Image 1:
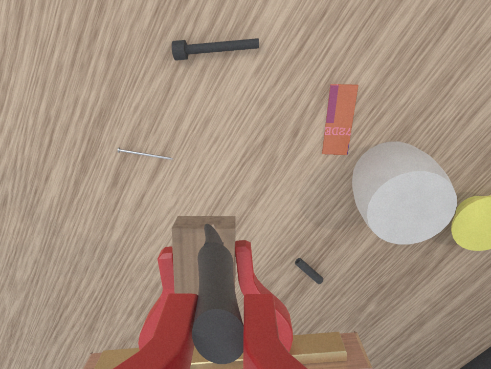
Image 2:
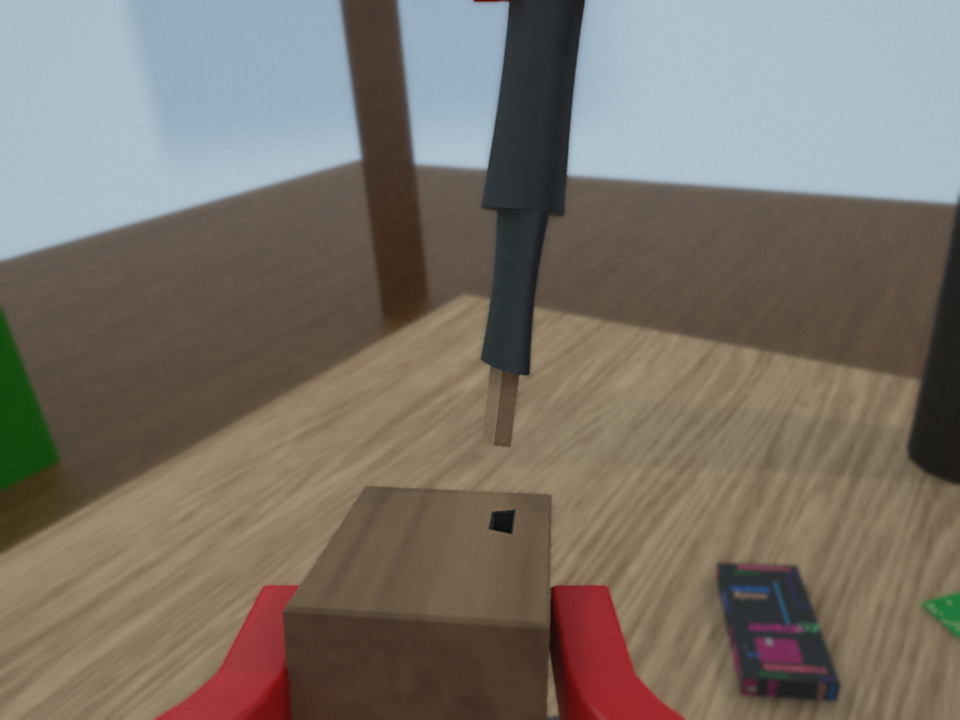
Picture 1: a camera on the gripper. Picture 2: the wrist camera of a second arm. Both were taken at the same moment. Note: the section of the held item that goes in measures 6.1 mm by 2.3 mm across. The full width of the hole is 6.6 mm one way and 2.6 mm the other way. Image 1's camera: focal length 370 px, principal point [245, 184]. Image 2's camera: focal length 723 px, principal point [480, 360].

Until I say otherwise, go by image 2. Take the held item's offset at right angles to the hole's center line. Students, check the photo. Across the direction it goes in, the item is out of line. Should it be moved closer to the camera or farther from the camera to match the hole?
Closer
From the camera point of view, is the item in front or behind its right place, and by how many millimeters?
Behind, 11.5 mm
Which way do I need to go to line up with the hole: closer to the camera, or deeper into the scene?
Closer to the camera.
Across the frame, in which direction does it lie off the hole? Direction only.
left
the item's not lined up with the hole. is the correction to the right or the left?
to the right
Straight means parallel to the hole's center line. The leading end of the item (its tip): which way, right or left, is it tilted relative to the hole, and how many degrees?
Left, 6°
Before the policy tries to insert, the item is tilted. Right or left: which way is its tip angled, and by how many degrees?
Left, 6 degrees
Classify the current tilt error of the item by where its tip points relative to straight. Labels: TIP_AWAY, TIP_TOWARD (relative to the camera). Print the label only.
TIP_TOWARD
